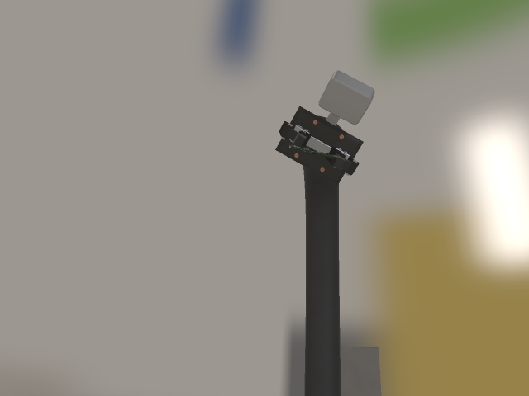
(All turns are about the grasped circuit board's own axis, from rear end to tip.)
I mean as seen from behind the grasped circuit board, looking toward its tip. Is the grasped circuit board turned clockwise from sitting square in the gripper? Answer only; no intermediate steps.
yes

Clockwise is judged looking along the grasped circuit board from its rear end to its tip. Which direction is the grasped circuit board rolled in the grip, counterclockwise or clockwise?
clockwise
